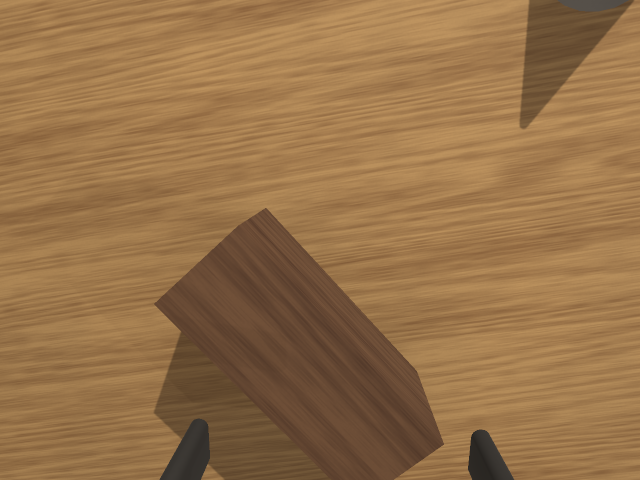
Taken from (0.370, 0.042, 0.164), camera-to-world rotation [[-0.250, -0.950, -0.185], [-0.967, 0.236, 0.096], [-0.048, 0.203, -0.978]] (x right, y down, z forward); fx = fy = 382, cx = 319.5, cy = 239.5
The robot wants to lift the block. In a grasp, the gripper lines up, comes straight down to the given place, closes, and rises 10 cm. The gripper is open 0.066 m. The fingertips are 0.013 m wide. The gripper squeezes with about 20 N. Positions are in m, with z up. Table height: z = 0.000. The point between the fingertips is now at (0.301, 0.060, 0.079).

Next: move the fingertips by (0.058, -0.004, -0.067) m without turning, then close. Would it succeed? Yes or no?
No

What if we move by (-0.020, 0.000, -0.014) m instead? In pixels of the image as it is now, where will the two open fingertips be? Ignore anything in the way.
(245, 463) and (464, 472)

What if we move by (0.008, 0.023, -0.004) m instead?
(125, 420) and (369, 430)

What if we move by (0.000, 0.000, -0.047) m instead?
(251, 350) and (426, 355)
